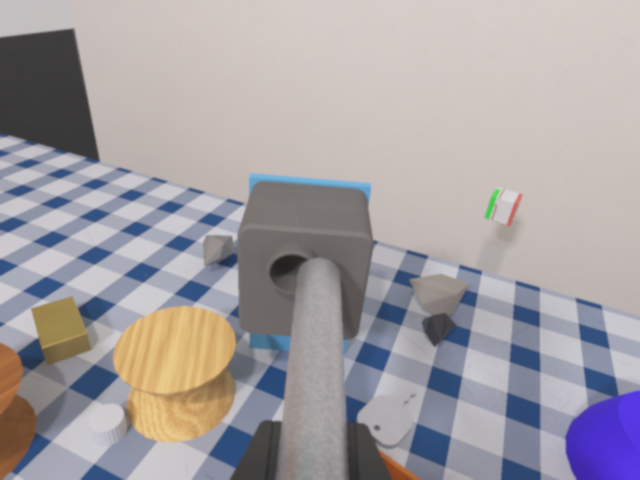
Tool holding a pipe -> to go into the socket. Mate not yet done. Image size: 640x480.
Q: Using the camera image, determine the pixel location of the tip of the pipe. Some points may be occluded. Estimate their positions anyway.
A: x=318, y=276

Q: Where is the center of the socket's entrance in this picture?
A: x=292, y=273

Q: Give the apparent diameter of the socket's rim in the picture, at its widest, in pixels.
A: 47 px

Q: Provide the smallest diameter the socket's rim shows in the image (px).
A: 37 px

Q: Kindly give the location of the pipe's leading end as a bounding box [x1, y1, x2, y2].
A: [297, 258, 340, 293]

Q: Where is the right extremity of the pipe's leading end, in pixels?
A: x=340, y=277

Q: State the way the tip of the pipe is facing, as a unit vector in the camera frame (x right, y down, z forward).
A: [0.02, -0.48, 0.88]

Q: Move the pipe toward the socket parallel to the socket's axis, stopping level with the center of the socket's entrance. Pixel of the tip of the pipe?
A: x=319, y=272

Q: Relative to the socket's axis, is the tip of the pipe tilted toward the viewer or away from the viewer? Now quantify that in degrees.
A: away, 4°

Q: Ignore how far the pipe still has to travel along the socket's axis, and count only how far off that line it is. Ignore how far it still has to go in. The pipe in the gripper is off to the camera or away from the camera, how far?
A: To the camera, 1.6 mm.

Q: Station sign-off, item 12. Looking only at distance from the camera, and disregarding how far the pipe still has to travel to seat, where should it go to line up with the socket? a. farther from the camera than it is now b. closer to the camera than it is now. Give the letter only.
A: a

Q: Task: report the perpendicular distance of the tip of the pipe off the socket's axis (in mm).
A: 12.0 mm
